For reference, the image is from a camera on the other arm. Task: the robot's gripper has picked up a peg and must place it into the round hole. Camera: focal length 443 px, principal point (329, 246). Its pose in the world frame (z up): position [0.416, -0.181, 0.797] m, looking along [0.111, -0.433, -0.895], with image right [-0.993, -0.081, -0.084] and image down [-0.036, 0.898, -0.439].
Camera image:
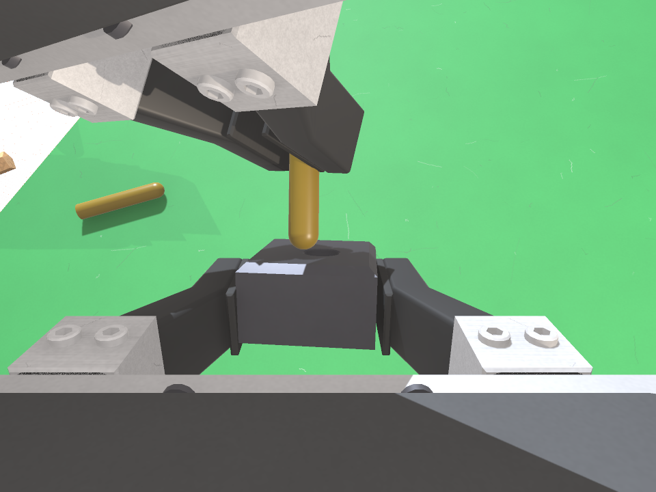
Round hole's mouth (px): (321, 252)
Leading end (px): (303, 249)
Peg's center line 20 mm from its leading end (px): (304, 169)
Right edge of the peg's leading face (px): (310, 249)
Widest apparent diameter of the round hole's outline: 35 px
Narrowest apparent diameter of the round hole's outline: 7 px
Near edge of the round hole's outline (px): (322, 256)
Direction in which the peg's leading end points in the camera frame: [-0.01, 1.00, -0.07]
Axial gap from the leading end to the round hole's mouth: 1.9 mm
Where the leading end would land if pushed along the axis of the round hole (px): (303, 256)
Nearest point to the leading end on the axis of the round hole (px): (321, 245)
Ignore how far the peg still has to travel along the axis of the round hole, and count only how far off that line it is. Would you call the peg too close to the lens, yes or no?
Yes
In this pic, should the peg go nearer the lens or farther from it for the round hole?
Farther
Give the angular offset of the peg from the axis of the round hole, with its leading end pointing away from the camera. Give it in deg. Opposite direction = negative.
-15
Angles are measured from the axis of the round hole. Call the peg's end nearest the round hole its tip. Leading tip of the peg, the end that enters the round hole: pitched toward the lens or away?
Toward the lens
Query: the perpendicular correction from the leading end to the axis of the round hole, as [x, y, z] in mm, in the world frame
[-3.8, -3.9, -5.2]
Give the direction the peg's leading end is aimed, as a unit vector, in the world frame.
[-0.04, 0.93, -0.38]
